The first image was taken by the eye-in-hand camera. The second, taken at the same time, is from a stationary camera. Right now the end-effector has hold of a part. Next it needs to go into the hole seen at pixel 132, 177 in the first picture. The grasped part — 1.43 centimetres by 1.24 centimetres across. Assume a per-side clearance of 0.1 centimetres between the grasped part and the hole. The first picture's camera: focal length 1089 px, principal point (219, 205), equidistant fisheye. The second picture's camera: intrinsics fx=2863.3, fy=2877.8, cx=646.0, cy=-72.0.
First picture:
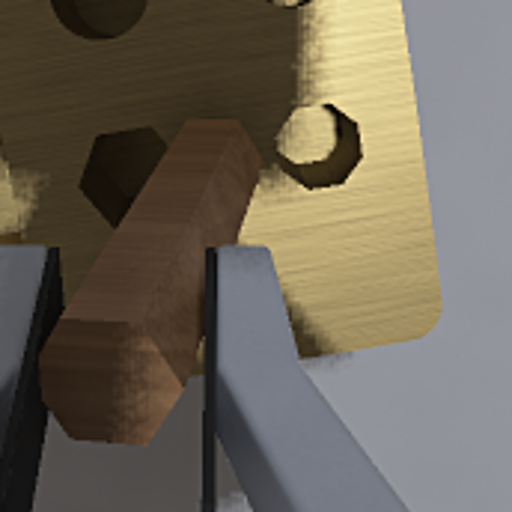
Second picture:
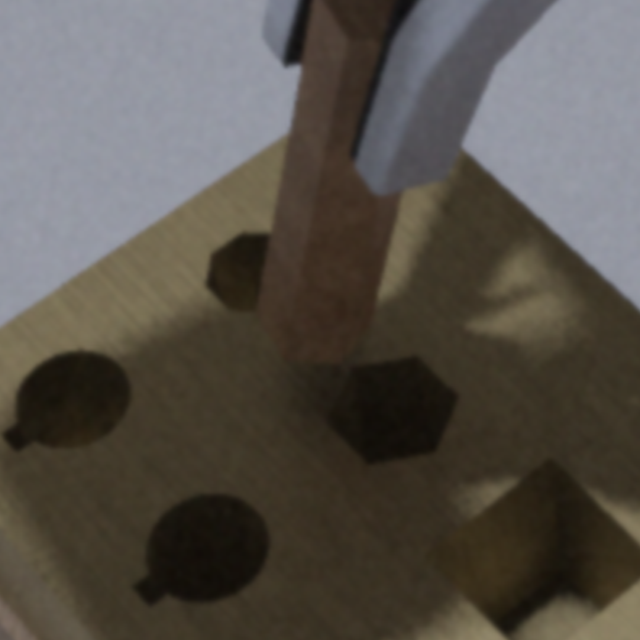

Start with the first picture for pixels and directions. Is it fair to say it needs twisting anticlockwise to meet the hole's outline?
Yes
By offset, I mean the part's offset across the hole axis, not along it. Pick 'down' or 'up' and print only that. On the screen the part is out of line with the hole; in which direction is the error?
up
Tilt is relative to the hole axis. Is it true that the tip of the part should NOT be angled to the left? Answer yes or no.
no
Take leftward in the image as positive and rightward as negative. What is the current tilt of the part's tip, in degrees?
-8.4°
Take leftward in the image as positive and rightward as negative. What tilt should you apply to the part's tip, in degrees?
8.4°
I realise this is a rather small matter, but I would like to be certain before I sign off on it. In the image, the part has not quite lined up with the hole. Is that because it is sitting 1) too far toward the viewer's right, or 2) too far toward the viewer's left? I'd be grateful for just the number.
1
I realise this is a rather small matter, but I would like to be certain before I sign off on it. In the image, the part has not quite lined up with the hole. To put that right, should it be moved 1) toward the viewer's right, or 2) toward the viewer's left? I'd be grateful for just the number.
2
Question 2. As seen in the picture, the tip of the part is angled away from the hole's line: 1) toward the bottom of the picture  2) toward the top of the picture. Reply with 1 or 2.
2
